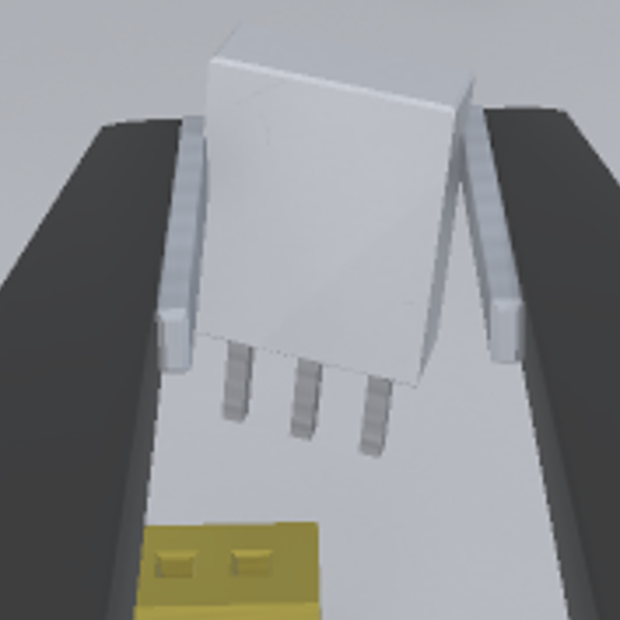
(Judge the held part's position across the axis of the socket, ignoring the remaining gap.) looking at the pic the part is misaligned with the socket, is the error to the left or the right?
to the right
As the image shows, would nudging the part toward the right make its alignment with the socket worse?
Yes
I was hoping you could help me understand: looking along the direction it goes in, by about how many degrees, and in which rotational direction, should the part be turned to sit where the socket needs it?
16° counterclockwise
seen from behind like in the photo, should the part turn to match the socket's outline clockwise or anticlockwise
anticlockwise
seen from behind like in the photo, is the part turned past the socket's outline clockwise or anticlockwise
clockwise
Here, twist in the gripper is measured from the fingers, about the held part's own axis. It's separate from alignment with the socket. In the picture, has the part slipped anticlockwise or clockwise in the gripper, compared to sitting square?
clockwise
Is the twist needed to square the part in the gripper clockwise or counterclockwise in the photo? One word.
counterclockwise
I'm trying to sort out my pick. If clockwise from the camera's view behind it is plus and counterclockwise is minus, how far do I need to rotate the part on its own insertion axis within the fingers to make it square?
-16°
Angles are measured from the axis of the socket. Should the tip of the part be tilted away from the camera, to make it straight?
No
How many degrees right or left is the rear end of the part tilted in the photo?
7° right.
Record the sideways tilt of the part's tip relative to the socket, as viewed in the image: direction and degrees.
Left, 7°
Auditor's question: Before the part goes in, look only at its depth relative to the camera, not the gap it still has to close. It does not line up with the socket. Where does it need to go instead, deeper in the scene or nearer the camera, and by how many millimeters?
Nearer the camera, 10.2 mm
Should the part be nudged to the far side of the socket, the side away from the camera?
No
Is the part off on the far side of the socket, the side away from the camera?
Yes
